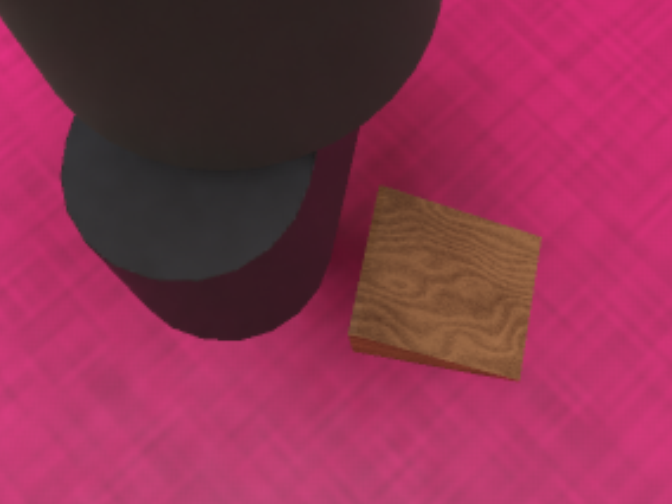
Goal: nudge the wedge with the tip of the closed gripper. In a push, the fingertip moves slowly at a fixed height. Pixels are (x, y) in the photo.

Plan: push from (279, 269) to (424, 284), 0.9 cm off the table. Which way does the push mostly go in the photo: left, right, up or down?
right

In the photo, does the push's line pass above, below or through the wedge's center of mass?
Through it

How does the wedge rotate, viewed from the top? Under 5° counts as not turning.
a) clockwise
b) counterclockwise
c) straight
c
